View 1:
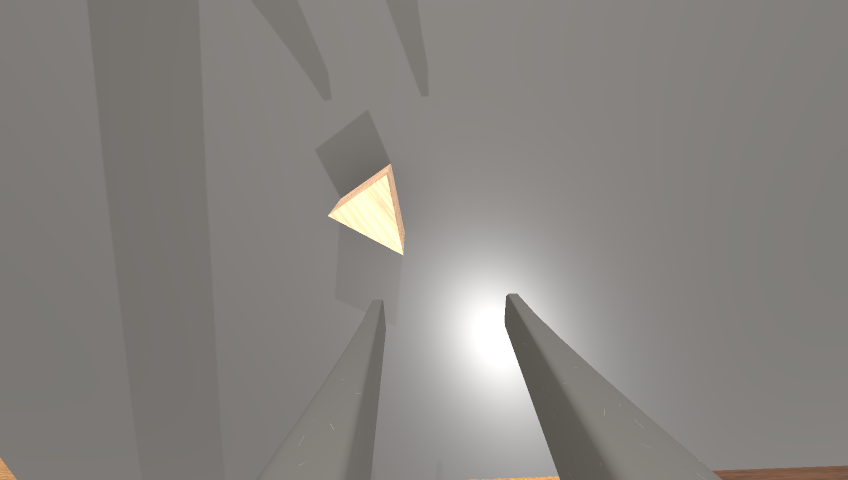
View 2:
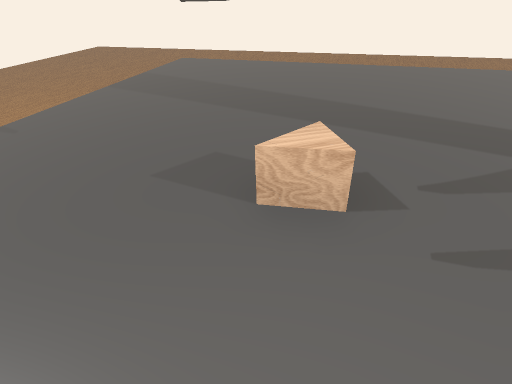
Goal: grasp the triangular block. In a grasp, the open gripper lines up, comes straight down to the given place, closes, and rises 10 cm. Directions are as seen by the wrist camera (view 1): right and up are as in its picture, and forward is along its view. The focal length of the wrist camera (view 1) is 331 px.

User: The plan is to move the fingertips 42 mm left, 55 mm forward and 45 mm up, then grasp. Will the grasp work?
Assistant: No.

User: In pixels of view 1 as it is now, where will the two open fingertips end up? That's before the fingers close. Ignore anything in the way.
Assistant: [327, 222] and [415, 218]

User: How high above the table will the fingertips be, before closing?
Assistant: 40 mm

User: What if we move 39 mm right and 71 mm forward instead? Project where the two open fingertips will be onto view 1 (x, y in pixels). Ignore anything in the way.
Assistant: [455, 290] and [537, 286]

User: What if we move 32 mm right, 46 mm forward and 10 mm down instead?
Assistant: [448, 313] and [540, 308]
